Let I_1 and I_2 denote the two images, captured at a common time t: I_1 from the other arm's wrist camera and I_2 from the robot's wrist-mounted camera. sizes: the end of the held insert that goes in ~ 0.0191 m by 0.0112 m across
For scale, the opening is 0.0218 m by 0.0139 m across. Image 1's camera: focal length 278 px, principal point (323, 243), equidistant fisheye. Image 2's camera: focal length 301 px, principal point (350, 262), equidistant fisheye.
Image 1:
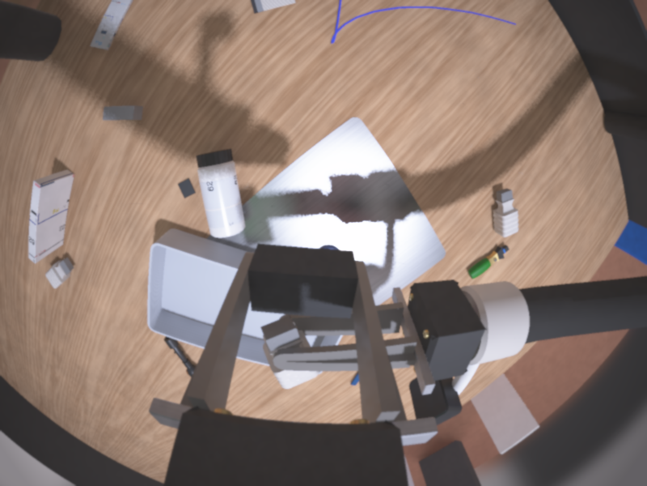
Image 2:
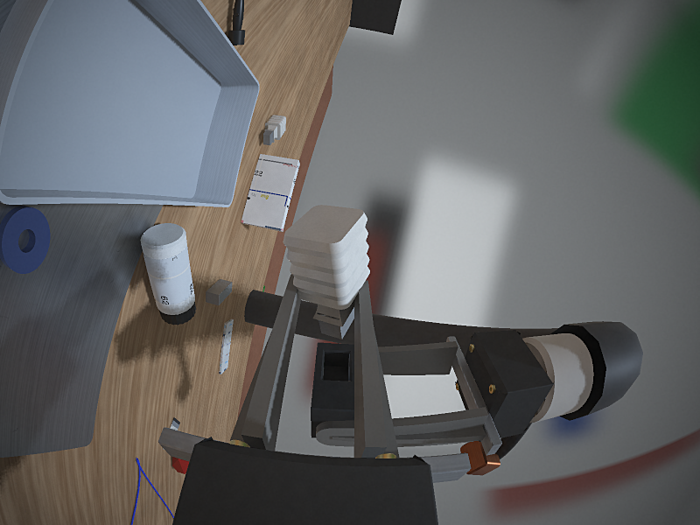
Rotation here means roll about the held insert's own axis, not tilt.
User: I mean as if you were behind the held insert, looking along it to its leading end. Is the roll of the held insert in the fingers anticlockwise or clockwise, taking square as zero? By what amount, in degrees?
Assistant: 23 degrees clockwise

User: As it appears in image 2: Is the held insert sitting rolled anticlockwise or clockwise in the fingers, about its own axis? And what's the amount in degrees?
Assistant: 23 degrees clockwise

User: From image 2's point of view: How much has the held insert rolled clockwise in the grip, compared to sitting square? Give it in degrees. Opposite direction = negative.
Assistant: +23
